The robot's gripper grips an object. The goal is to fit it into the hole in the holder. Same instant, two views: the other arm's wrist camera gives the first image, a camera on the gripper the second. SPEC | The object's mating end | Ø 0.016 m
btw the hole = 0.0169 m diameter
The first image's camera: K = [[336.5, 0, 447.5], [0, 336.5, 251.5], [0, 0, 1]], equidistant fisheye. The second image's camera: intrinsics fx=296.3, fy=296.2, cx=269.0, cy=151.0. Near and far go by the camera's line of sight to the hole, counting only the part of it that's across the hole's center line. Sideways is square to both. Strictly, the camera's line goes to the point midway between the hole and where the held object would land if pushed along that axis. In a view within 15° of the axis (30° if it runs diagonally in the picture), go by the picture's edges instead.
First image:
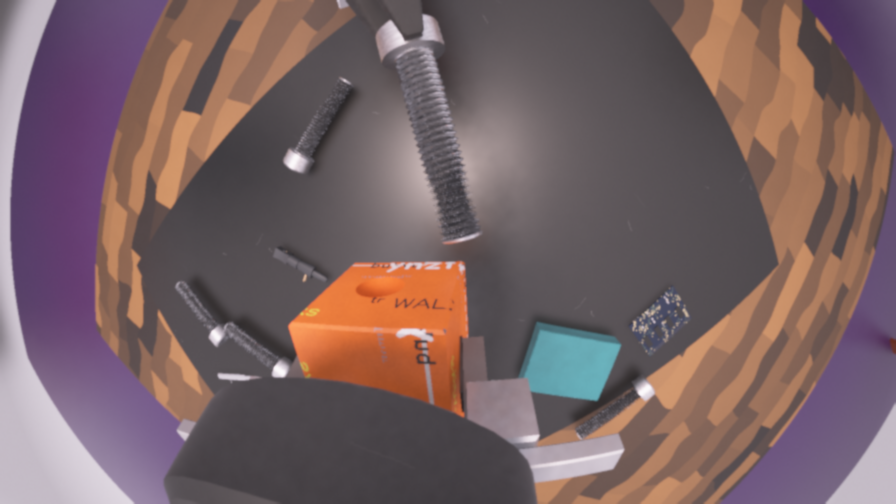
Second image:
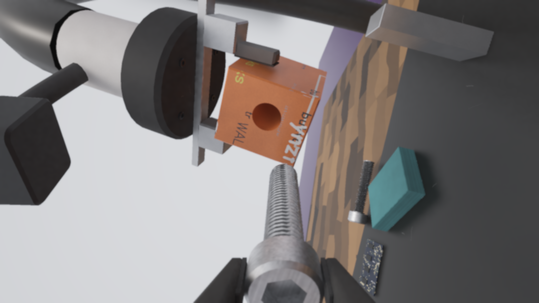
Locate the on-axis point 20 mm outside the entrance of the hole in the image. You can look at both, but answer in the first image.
[372, 228]
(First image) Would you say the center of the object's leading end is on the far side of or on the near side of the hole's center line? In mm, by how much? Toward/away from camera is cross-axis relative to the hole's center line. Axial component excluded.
13.4 mm to the far side
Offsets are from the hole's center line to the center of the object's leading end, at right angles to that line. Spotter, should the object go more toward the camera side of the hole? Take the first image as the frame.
Yes
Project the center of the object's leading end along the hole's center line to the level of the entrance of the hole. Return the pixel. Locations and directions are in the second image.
[286, 166]
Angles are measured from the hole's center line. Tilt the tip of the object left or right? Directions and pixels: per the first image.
Left
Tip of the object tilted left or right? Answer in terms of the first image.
Right
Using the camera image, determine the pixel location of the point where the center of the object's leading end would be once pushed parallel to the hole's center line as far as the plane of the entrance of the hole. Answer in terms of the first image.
[464, 264]
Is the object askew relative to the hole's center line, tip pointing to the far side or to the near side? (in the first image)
near side
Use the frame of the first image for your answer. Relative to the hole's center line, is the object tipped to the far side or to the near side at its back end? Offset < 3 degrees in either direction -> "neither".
far side
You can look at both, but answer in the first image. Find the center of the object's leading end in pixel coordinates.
[462, 238]
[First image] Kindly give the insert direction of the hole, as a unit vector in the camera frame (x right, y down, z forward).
[0.07, 0.95, 0.31]
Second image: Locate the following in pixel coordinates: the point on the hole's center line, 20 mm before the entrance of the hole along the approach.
[257, 132]
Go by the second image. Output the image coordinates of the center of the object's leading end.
[283, 175]
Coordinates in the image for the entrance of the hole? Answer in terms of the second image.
[266, 117]
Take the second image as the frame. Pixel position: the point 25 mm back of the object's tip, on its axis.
[283, 197]
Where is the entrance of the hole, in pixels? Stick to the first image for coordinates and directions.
[380, 286]
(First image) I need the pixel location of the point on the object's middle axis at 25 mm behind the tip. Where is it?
[445, 172]
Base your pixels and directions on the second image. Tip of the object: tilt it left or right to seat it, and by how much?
Right by 6.5°
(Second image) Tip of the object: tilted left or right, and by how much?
Left by 6.5°
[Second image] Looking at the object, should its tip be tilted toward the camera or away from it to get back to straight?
toward
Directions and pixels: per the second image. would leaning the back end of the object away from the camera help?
yes
